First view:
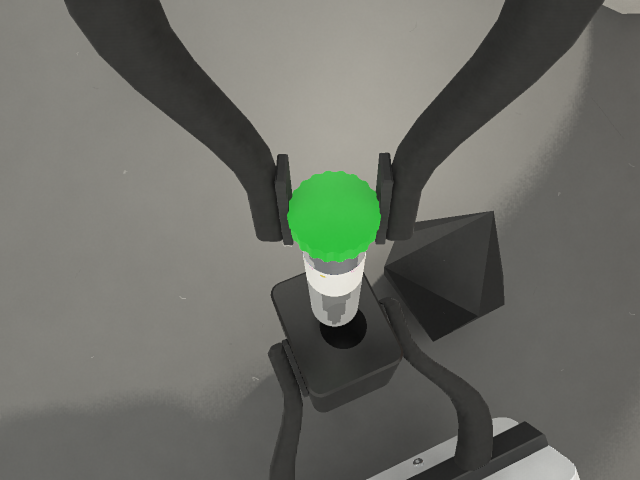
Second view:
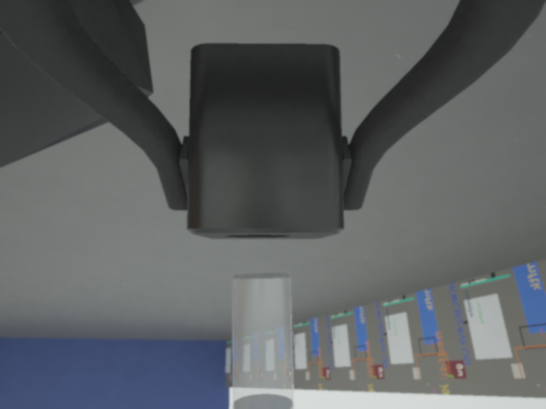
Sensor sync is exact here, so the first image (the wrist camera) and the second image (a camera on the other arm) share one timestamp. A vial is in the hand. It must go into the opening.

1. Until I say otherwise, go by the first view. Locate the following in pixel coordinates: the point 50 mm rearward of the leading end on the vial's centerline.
(334, 248)
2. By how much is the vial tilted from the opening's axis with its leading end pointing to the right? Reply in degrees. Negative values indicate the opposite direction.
0
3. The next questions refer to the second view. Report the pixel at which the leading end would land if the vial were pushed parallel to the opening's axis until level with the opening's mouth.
(261, 236)
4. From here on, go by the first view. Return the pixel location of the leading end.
(334, 304)
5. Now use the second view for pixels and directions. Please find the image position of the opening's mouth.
(257, 236)
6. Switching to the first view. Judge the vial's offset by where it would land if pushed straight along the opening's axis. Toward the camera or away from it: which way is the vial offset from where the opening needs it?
Away
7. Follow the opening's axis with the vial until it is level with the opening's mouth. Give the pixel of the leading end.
(334, 313)
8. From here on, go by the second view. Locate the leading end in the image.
(261, 274)
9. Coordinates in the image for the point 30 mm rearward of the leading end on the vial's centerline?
(263, 383)
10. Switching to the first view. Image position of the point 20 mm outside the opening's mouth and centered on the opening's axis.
(344, 308)
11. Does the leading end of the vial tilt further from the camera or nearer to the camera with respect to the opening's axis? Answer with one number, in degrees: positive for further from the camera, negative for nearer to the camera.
2
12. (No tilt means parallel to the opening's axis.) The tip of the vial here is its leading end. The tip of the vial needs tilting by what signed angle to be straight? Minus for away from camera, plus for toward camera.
+2°
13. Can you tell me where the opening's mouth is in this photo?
(343, 325)
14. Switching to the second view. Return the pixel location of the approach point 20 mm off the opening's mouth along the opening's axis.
(257, 309)
